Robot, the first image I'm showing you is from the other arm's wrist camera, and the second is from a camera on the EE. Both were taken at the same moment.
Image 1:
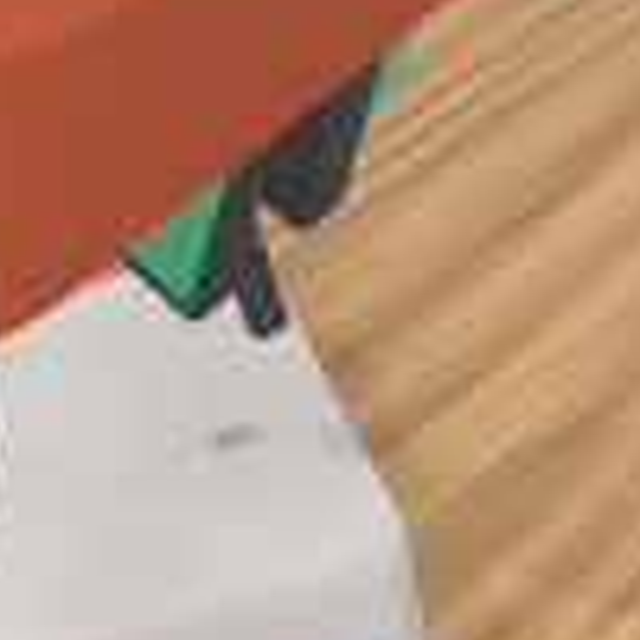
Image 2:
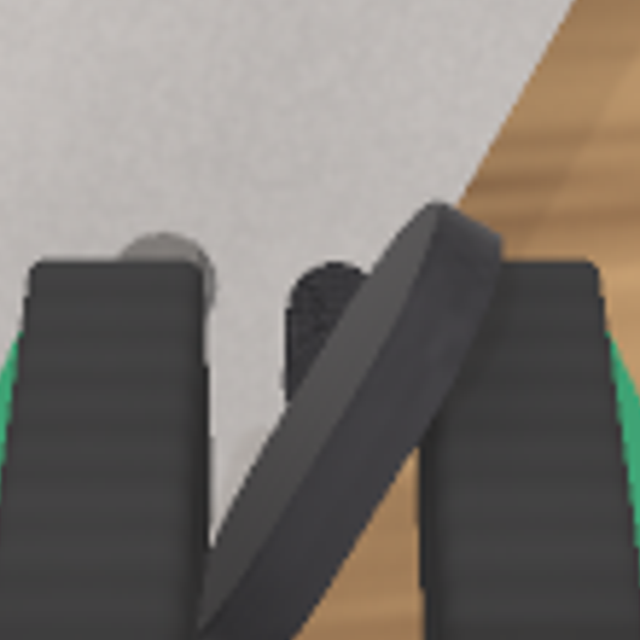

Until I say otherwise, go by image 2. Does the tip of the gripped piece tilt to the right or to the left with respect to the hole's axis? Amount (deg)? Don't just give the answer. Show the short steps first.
Tip at [335, 307]
20 mm back along its center line: [339, 423]
If it were straight, that would be at [413, 398]
The difference has a component of 72.3 px to the left
At about 23.48 px/mm, that's 72.3 / 23.48 = 3.1 mm
Its tail end leans asin(3.1 / 20) = 9° that way, so its tip points to the right
=> right, 9°
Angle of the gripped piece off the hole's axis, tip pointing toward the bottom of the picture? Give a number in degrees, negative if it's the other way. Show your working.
Tip at [335, 307]
20 mm back along its center line: [339, 423]
If it were straight, that would be at [413, 398]
The difference has a component of 23.9 px toward the bottom of the picture
At about 23.69 px/mm, that's 23.9 / 23.69 = 1.0 mm
Its tail end leans asin(1.0 / 20) = 3° that way, so its tip points toward the top of the picture
=> -3
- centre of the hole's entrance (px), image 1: [236, 435]
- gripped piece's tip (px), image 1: [268, 325]
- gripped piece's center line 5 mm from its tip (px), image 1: [256, 289]
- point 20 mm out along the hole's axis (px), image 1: [200, 273]
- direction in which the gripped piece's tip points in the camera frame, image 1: [0.22, 0.88, 0.41]
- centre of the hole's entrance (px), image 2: [162, 288]
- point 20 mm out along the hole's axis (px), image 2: [201, 368]
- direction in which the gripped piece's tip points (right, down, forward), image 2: [0.00, -0.08, 1.00]
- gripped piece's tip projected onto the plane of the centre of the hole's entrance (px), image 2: [307, 275]
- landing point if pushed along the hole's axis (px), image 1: [284, 400]
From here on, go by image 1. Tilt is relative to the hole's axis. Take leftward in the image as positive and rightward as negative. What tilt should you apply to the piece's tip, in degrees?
5°
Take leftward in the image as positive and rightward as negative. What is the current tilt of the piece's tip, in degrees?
-5°
